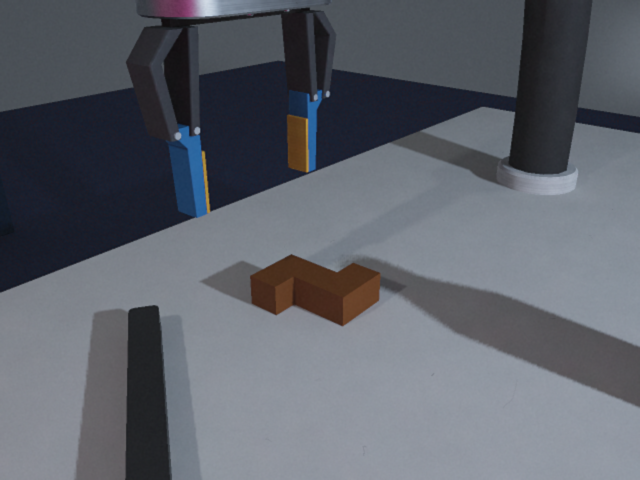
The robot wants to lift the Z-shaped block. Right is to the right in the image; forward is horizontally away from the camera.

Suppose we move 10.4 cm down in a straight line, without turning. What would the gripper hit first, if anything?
The table
